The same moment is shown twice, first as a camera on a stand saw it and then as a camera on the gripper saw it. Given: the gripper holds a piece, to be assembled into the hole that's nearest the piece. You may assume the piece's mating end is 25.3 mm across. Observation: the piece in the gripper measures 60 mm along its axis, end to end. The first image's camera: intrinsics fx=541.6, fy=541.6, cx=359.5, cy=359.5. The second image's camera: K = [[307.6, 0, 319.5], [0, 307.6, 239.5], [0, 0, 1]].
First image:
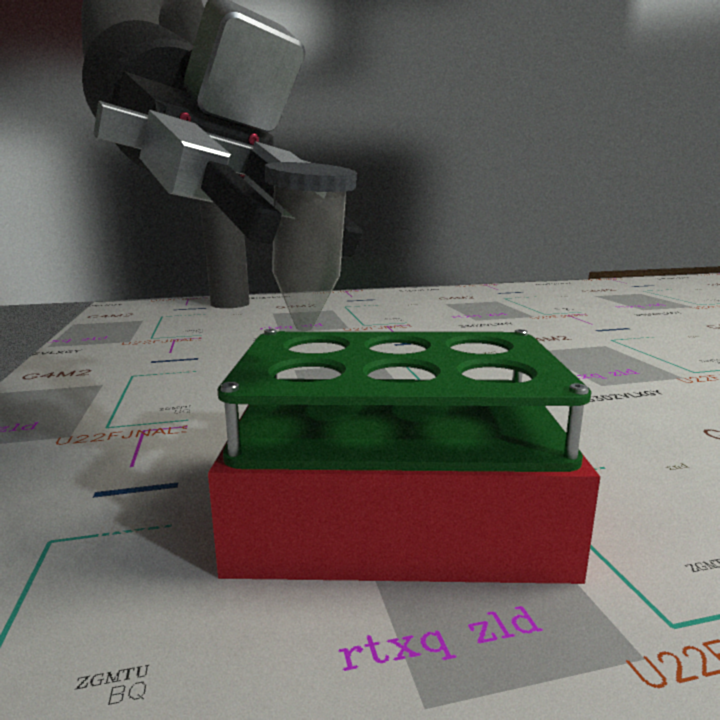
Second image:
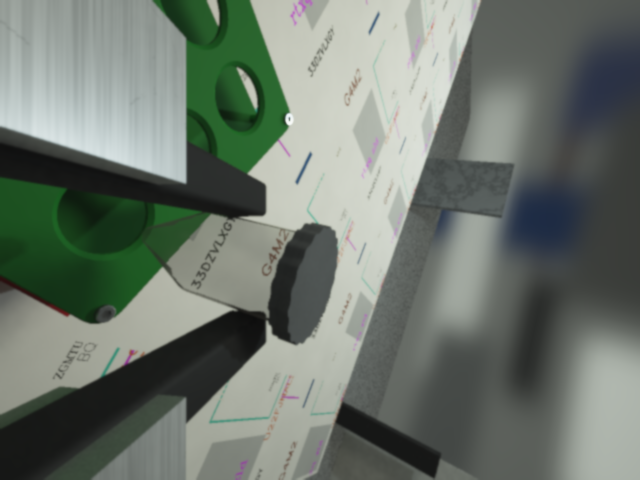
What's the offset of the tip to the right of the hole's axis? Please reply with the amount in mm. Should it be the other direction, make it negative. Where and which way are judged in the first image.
-0.8
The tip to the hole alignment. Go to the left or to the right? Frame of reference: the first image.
right
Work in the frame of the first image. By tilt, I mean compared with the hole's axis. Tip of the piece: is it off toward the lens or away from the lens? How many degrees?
Away from the lens, 9.2°
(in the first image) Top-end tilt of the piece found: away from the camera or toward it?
The top end is tilted 9.2° toward the camera.
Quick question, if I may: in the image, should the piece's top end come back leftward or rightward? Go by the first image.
It should come back 4.3° leftward.
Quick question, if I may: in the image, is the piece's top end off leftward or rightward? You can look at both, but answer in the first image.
It is off 4.3° rightward.
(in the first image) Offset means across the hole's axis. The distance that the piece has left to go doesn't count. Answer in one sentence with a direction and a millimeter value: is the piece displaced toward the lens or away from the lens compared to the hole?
It is displaced 4.9 mm toward the lens.
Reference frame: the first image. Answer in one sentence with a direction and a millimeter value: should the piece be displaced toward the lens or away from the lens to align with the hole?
It should be displaced 4.9 mm away from the lens.
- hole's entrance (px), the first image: [307, 369]
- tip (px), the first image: [303, 327]
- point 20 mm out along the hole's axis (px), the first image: [305, 321]
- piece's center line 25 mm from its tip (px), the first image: [306, 266]
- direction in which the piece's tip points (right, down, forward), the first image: [-0.09, 0.89, 0.44]
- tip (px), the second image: [150, 235]
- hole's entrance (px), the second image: [110, 215]
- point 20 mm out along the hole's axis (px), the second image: [142, 226]
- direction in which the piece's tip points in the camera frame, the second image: [-0.92, -0.22, 0.34]
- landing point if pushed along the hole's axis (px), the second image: [120, 225]
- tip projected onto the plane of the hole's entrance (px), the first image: [305, 373]
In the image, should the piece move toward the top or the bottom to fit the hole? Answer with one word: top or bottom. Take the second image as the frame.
top
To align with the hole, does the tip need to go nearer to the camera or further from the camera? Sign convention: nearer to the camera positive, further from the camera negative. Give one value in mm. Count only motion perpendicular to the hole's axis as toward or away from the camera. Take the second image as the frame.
4.5
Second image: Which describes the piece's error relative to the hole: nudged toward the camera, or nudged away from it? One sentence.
It's nudged away from the camera.
